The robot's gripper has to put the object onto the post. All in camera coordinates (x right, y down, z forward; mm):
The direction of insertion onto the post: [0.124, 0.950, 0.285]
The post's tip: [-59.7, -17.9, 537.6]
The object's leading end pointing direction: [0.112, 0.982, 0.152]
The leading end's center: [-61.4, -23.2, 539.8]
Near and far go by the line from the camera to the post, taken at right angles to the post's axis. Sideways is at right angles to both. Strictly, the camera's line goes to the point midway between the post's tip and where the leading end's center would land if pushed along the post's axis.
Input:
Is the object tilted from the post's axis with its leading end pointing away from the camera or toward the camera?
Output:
toward
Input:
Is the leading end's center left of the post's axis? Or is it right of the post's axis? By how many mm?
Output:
1 mm left
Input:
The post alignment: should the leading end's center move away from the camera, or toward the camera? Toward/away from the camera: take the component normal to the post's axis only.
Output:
toward
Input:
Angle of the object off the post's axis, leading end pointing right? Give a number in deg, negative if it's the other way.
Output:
-2
